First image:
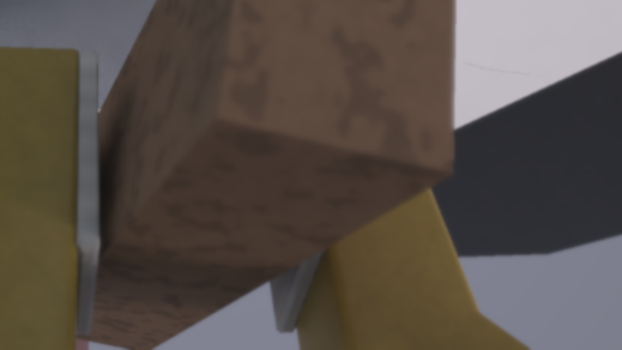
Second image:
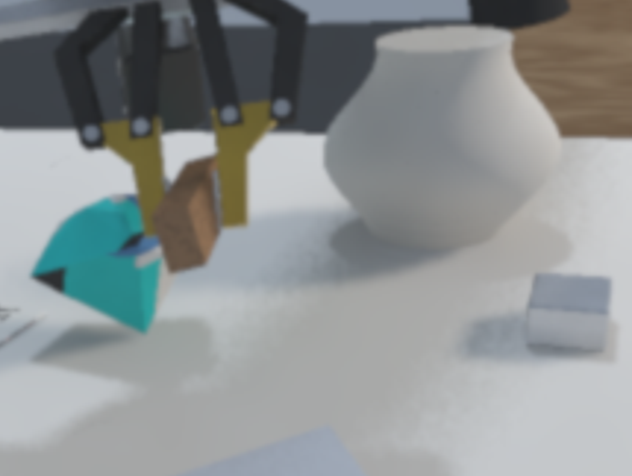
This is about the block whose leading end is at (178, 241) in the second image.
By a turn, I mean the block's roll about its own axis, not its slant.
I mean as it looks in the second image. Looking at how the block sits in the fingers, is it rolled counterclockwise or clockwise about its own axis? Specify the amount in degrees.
10° counterclockwise
